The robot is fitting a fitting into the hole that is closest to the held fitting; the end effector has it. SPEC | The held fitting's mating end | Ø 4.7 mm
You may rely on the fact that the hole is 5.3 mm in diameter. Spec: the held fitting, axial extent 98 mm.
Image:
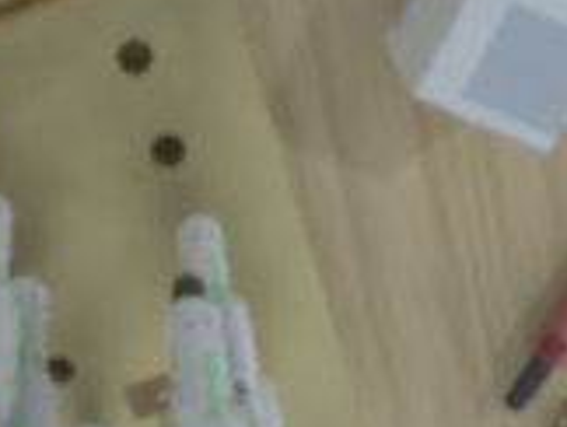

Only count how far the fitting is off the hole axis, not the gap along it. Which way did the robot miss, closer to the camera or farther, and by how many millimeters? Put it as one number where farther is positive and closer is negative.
+5 mm
